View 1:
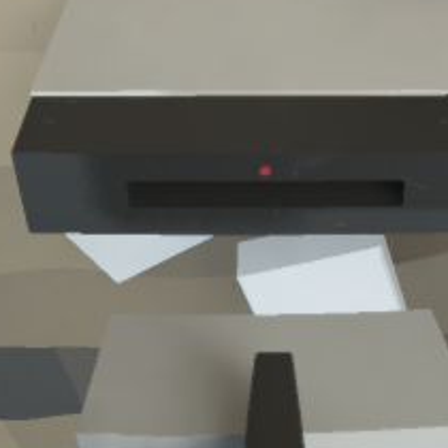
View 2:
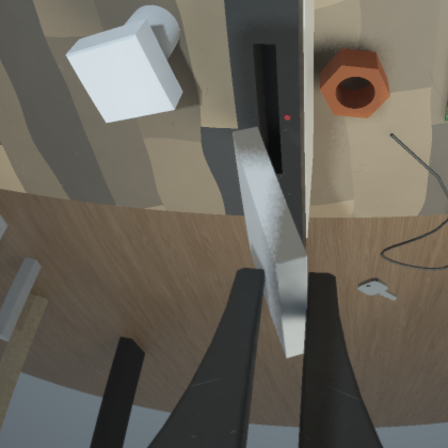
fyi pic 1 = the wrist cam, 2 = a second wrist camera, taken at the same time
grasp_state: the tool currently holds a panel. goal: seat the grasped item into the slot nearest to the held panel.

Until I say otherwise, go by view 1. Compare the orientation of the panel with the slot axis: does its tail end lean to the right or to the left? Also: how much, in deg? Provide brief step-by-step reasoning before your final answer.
Leading end at x=271, y=329
10 mm back along its center line: x=273, y=357
If it were straight, that would be at x=271, y=374
The difference has a component of 1.8 px to the right
At about 6.07 px/mm, that's 1.8 / 6.07 = 0.3 mm
Its tail end leans asin(0.3 / 10) = 2° that way, so its leading end points to the left
=> 2° right

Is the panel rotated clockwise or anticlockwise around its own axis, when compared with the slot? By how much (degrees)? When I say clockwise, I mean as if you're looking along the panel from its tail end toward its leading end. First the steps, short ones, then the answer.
Across its leading end, its midline runs from x=112, y=330 to x=429, y=324
Matched to the slot, that would run from x=112, y=331 to x=429, y=323
So it's rolled about 1° clockwise
=> 1° clockwise

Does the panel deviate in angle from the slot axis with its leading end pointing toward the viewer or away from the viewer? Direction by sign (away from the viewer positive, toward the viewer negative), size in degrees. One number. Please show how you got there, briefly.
Leading end at x=271, y=329
10 mm back along its center line: x=273, y=357
If it were straight, that would be at x=271, y=374
The difference has a component of 13.9 px toward the viewer
At about 3.76 px/mm, that's 13.9 / 3.76 = 3.7 mm
Its tail end leans asin(3.7 / 10) = 22° that way, so its leading end points away from the viewer
=> 22

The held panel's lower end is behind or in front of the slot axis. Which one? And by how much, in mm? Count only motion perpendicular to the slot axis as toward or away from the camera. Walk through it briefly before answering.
View 1: leading end at x=271, y=329, slot at x=265, y=194
View 2: leading end at x=253, y=200, slot at x=268, y=116
Let g be the gap along the axis, d the offset away from view 1's camera, and s the offset to the right in view 1
s ≈ 1.3 mm
In view 1 it looks 23.6 mm out along the axis: 0.65 g + 0.76 d = 23.6
In view 2 it looks 0.2 mm across the axis (right is positive): -0.98 d + 0.19 s = 0.2
Solving: g = 36.3 mm, d = 0.0 mm
=> 0.0 mm
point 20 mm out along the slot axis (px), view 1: x=264, y=263
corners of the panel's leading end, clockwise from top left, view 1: x=110, y=314, x=430, y=308, x=428, y=339, x=113, y=345
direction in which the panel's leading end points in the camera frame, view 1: [-0.07, -0.20, 0.98]
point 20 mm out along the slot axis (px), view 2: x=260, y=157
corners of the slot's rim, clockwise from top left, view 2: x=252, y=43, x=275, y=44, x=282, y=173, x=263, y=172
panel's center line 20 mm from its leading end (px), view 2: x=272, y=258
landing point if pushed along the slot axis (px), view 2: x=268, y=118
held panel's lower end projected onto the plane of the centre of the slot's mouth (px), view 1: x=271, y=194
